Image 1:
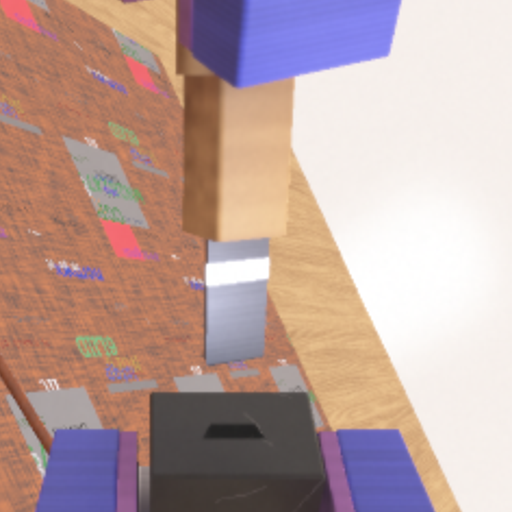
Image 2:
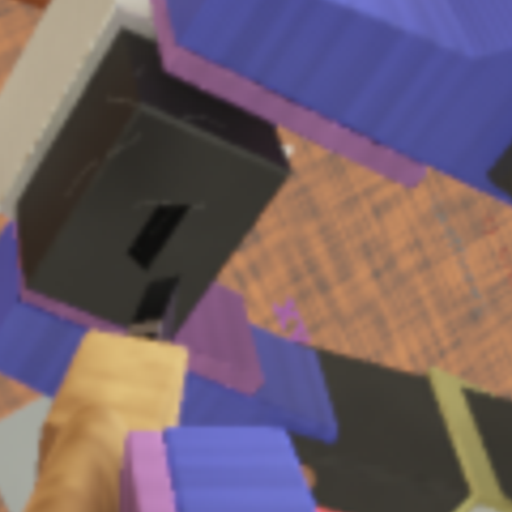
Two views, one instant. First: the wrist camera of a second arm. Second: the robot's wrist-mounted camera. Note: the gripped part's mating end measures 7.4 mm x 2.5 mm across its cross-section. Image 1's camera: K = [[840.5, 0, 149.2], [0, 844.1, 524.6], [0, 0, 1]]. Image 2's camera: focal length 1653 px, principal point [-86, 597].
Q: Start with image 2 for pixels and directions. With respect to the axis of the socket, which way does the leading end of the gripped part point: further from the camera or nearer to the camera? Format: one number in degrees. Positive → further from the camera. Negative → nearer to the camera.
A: +13
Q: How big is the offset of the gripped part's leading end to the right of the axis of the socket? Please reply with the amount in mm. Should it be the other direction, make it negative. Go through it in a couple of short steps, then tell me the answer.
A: Leading end at [160, 310], socket at [155, 234]
Gap along the axis ≈ 10.5 mm
Pushed straight in, it lands at [145, 243]
Its miss has a component of 11.7 px to the left
Scale that way ≈ 11.37 px/mm
Offset = 11.7 / 11.37 = 1.0 mm
Answer: -1.0
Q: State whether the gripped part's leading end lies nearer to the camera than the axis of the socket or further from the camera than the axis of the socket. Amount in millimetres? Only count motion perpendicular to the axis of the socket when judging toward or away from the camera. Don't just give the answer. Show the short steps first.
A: Image 2: leading end at [160, 310], socket at [155, 234]
Image 1: leading end at [229, 359], socket at [233, 431]
Let g be the gap along the axis, d the offset away from image 2's camera, and s the offset to the right in image 2
s ≈ -1.0 mm
In image 2 it looks 6.3 mm out along the axis: 0.55 g + 0.83 d + 0.01 s = 6.3
In image 1 it looks 8.0 mm out along the axis: 0.75 g - 0.51 d - 0.43 s = 8.0
Solving: g = 10.5 mm, d = 0.6 mm
Answer: Further, 0.6 mm
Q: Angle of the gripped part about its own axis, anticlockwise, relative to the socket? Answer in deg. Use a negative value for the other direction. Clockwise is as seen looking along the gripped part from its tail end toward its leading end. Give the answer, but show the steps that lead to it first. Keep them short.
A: Across its leading end, its midline runs from [145, 308] to [175, 313]
Matched to the socket, that would run from [147, 302] to [173, 318]
So it's rolled about 25° anticlockwise
Answer: +25
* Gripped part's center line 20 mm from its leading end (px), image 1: [235, 166]
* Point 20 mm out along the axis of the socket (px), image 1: [247, 286]
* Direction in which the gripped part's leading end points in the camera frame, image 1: [0.02, 0.88, 0.47]
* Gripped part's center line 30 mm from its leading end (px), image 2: [86, 494]
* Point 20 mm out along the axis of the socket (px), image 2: [186, 369]
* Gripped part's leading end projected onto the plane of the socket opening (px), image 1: [223, 429]
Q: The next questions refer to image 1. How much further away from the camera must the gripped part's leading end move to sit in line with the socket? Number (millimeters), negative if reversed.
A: -0.2
